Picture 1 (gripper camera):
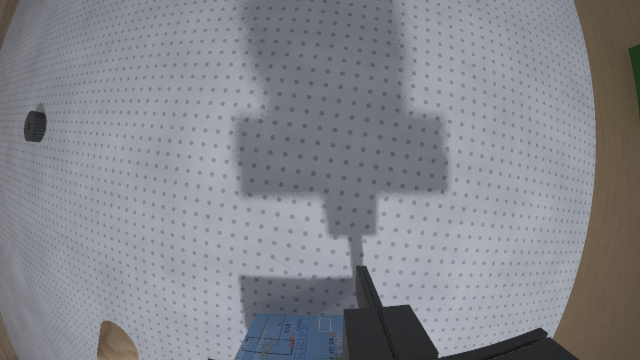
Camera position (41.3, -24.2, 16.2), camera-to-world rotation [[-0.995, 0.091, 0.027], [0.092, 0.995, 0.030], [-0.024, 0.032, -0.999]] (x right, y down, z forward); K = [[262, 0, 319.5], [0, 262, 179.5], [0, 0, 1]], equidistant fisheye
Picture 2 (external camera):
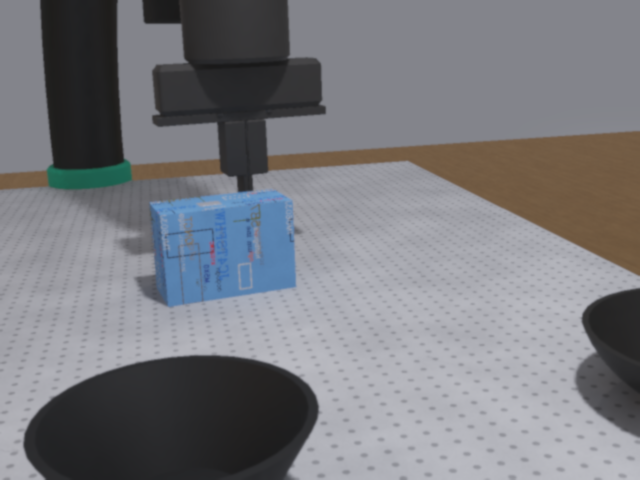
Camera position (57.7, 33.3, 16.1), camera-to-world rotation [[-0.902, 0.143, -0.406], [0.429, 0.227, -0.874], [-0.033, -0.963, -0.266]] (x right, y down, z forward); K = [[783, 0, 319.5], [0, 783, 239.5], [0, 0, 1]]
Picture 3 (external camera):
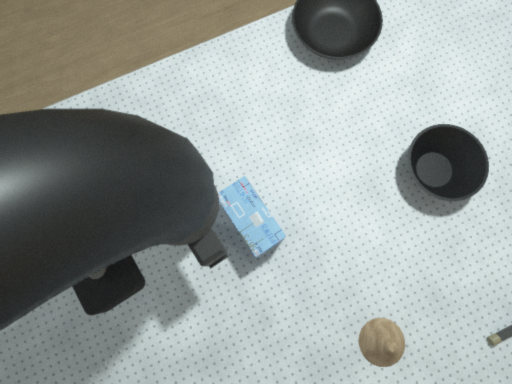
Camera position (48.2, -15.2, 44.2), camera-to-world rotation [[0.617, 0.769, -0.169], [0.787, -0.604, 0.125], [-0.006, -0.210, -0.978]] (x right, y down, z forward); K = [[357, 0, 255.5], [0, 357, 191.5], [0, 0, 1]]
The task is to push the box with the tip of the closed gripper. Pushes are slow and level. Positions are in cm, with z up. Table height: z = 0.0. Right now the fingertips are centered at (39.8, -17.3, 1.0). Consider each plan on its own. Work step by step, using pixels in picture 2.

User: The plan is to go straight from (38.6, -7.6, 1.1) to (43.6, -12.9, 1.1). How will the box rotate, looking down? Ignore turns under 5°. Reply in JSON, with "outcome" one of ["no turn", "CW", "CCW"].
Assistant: Center of mass: (223, 245)
Path: (322, 279) to (216, 269)
Looking along the push, its line passes 0.1 cm right of the center of mass.
The fingertip meets that side 47° from head-on, so it slides along it, and the force ends up right of the center of mass.
That turns it counterclockwise.
Answer: {"outcome": "CCW"}

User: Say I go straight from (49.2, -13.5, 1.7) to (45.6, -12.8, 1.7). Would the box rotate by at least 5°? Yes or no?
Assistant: Center of mass: (223, 245)
Path: (126, 273) to (185, 266)
The line of the push goes through the center of mass.
That leaves almost no lever to turn it.
Answer: No

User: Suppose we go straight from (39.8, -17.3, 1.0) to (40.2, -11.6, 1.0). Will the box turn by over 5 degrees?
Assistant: Center of mass: (223, 245)
Path: (248, 247) to (273, 268)
Looking along the push, its line passes 3.0 cm left of the center of mass.
Pushing on the left turns it clockwise.
Answer: Yes.
